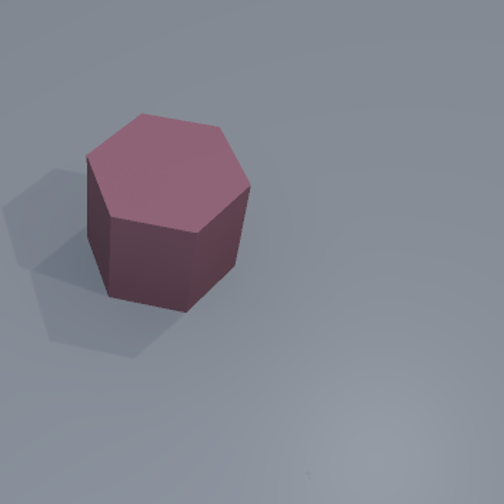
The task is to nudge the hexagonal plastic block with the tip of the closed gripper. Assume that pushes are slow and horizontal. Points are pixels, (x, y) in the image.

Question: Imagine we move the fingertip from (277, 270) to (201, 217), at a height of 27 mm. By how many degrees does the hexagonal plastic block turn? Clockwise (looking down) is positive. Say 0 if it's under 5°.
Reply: 0

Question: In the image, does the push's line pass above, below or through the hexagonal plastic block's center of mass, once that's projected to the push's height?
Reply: Through it

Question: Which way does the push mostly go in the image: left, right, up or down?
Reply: left
